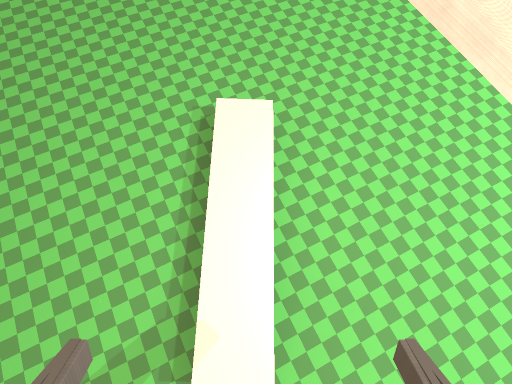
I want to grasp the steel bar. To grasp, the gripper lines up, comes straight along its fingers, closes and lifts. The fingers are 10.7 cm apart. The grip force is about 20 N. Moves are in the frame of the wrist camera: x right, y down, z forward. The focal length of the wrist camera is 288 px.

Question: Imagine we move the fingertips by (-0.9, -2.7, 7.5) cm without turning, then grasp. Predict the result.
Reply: The fingers miss it, and close on air.
